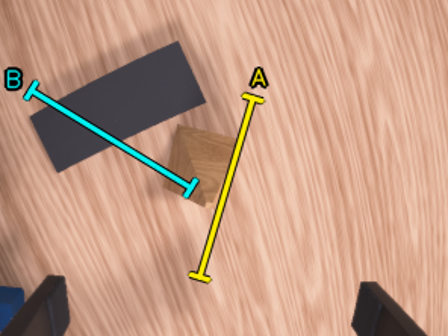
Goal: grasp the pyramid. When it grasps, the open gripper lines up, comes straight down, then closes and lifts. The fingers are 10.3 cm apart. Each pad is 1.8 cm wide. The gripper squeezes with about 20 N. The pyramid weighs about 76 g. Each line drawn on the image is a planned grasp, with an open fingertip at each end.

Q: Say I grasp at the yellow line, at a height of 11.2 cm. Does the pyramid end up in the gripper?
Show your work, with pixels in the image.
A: Open fingertips: (199, 277) and (253, 98)
Way in: clear.
The fingers overlap it by 1.7 cm from their tips.
Width at the pads: 0.9 cm
Once gripped, the pads press on it about 10° from head-on.
Weight: about 76 g
Center of mass: (203, 171), 0.2 cm horizontally from the middle of where it's gripped
The pads can hold that.
Answer: Yes
